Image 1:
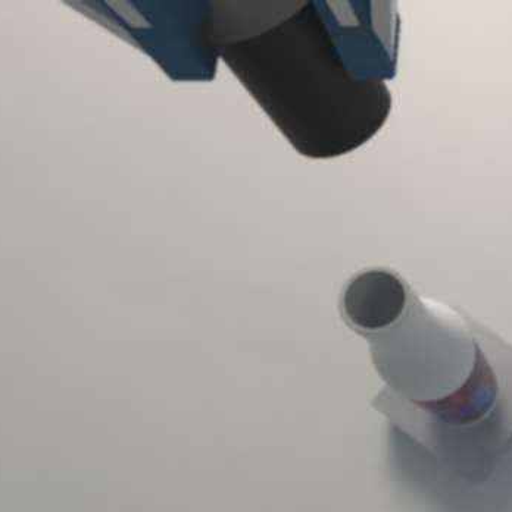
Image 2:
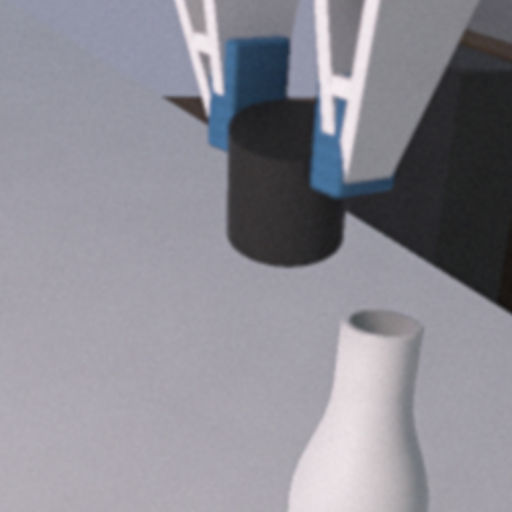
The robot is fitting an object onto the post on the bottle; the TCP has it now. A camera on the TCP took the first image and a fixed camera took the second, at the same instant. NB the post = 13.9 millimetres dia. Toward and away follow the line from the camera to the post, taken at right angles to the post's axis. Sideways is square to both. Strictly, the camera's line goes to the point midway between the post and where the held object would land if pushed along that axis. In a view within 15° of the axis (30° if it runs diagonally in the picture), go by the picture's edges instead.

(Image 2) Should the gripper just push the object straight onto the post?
Not yet. Tilt the object's upper end 17° further from the camera, pivoting on its lower end. Shift the object 16.9 mm to the right and 15.9 mm further from the camera. Then guide it straight on.
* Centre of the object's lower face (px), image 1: (341, 118)
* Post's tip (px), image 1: (374, 299)
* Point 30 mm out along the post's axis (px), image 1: (287, 209)
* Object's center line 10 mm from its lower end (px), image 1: (299, 55)
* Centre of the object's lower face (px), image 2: (285, 235)
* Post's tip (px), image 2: (382, 323)
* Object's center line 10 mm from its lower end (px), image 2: (288, 176)
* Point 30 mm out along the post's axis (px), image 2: (406, 144)
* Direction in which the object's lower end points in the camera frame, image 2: [-0.06, 0.74, 0.67]
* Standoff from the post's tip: 18.0 mm
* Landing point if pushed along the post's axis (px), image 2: (274, 346)
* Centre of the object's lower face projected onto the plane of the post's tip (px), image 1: (381, 186)
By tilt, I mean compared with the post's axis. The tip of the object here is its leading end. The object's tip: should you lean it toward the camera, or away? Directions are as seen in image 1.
away
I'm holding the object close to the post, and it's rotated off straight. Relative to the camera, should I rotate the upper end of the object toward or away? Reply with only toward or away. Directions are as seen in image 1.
toward
